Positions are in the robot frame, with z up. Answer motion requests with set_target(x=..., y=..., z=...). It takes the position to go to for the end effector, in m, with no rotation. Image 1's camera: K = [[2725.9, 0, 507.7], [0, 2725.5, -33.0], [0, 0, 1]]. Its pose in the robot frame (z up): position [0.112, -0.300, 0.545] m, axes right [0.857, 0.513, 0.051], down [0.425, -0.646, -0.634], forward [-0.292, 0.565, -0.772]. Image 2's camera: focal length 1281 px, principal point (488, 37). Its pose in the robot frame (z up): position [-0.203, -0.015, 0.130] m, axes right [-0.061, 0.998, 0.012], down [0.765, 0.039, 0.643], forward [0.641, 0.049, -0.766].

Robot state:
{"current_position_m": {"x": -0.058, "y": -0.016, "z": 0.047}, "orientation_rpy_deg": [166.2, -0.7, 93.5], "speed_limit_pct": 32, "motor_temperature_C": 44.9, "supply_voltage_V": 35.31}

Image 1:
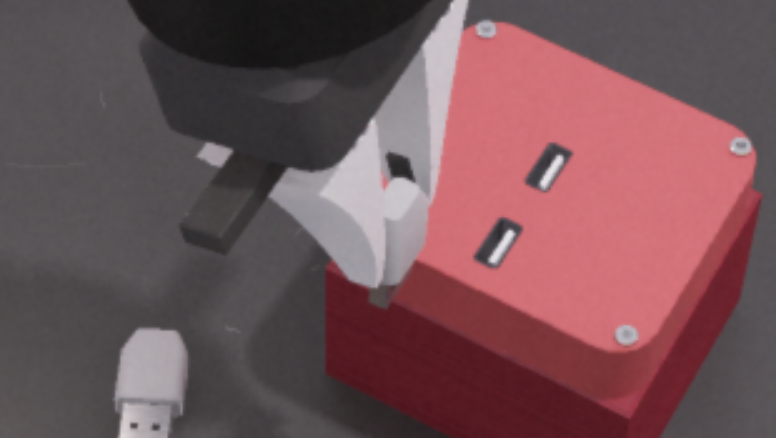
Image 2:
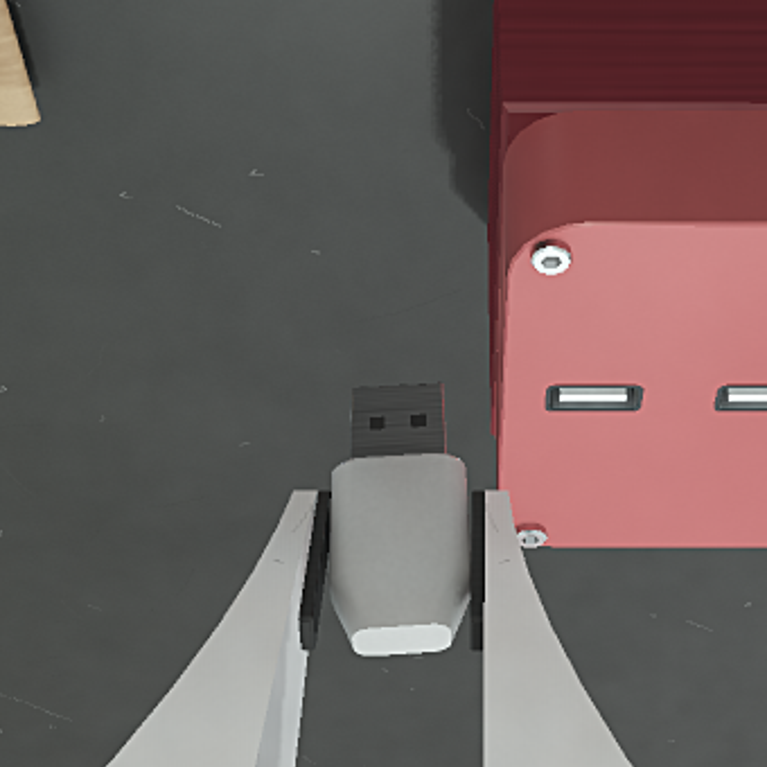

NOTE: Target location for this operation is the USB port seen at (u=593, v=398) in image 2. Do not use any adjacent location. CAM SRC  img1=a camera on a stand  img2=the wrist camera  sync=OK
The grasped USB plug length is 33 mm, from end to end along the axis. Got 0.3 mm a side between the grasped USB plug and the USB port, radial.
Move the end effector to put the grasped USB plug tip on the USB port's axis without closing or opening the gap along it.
set_target(x=-0.046, y=0.012, z=0.047)
